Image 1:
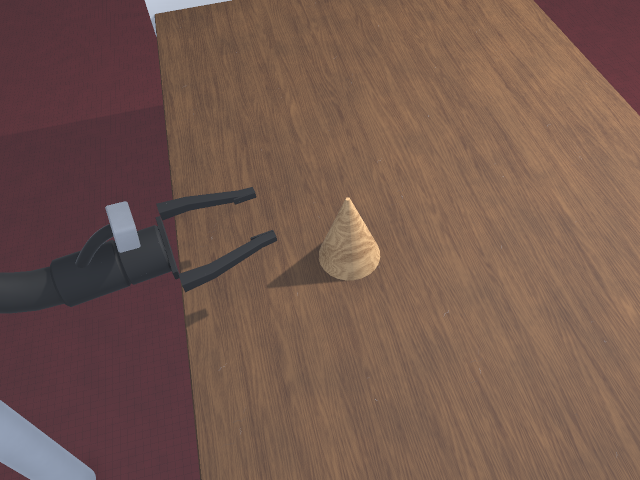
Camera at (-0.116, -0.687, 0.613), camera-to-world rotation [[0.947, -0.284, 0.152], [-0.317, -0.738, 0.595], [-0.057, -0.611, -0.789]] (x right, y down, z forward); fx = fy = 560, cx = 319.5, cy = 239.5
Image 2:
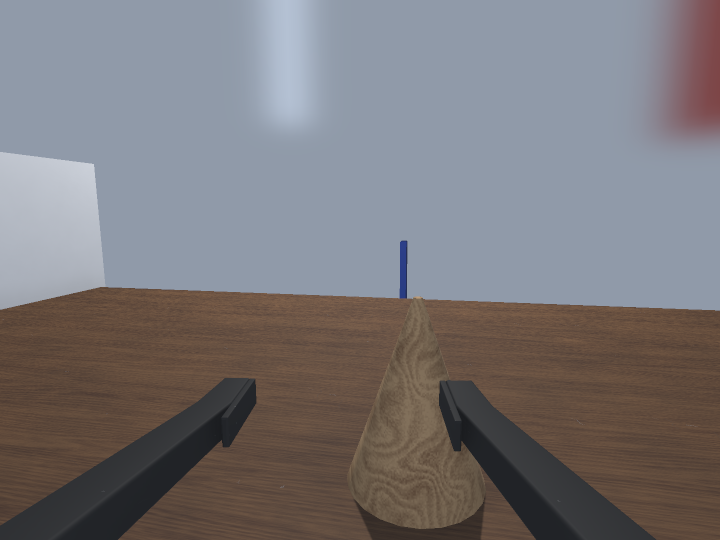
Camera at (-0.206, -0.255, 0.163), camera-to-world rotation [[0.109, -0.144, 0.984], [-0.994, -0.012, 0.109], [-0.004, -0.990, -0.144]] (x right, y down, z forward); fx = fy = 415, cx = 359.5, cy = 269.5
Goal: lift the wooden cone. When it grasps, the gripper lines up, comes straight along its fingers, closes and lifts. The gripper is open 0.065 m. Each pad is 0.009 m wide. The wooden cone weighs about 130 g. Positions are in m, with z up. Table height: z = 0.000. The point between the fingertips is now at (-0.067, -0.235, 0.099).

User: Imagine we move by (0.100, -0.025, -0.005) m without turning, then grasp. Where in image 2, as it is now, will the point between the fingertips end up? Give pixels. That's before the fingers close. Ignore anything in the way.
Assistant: (412, 327)

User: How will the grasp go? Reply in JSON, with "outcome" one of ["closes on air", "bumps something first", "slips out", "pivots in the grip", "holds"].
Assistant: {"outcome": "holds"}

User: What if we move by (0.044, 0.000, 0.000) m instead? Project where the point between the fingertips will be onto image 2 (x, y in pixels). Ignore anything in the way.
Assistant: (360, 350)

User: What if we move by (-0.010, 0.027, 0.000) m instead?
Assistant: (264, 401)

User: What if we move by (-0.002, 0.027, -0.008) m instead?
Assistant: (271, 412)

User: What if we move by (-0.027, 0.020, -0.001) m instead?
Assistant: (268, 432)
